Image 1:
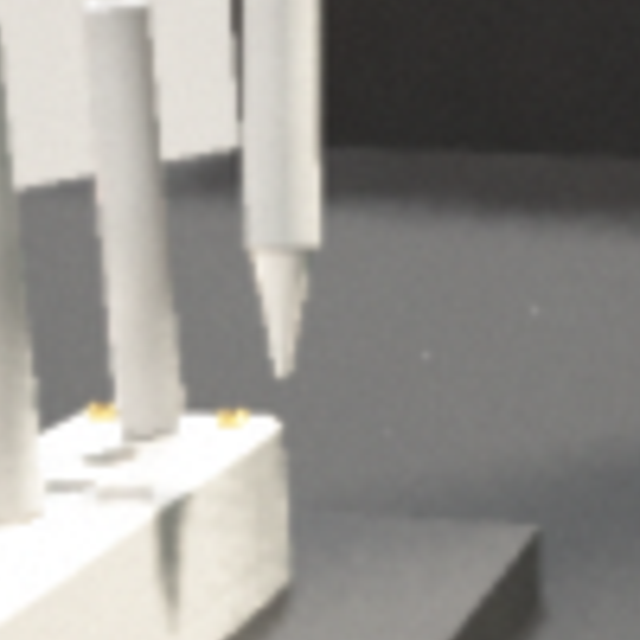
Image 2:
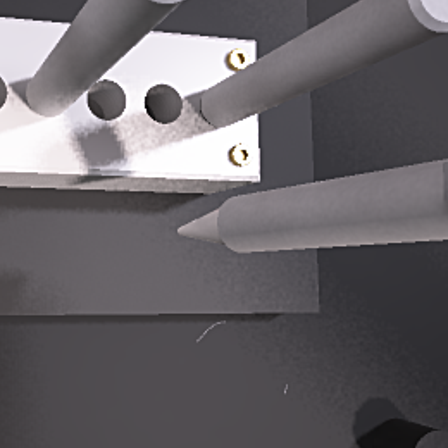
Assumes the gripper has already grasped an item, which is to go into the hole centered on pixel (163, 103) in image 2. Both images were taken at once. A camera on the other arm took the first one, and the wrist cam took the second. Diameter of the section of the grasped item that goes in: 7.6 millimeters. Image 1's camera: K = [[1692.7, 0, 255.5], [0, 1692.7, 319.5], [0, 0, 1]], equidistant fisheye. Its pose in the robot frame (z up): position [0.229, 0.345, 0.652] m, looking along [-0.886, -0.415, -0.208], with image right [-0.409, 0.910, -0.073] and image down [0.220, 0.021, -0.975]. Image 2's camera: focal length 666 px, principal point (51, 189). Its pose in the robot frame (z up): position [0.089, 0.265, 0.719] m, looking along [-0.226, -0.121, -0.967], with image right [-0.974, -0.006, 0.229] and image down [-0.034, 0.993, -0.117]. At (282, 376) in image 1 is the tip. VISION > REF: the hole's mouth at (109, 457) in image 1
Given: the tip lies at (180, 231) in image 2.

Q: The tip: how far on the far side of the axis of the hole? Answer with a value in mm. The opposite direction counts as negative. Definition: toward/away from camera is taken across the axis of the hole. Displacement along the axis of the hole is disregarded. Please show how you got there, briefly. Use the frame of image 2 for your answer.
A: Image 2: tip at (180, 231), hole at (163, 103)
Image 1: tip at (282, 376), hole at (109, 457)
Let g be the gap along the axis, d the offset away from image 2's camera, and s the offset downward in image 2
s ≈ 25.6 mm
In image 2 it looks -9.7 mm out along the axis: 0.45 g + 0.88 d - 0.17 s = -9.7
In image 1 it looks 8.2 mm out along the axis: 0.96 g + 0.28 d - 0.04 s = 8.2
Solving: g = 13.4 mm, d = -12.9 mm
Answer: -12.9
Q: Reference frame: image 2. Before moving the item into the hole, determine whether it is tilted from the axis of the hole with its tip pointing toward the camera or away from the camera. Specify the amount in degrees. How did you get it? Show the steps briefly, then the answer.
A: If it were straight, the item would be seen about 24° from end-on
It's seen about 36° from end-on
Its tail end leans 36 - 24 = 12° away from the camera, so its tip points toward the camera
Answer: Toward, 12 degrees
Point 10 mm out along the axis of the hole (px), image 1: (102, 388)
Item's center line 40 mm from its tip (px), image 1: (280, 67)
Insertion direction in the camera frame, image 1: [0.07, 0.98, 0.21]
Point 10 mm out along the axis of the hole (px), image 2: (182, 91)
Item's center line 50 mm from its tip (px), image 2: (420, 202)
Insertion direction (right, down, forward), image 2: [-0.23, 0.12, 0.97]
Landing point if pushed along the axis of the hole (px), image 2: (154, 234)
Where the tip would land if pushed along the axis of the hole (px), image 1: (289, 475)
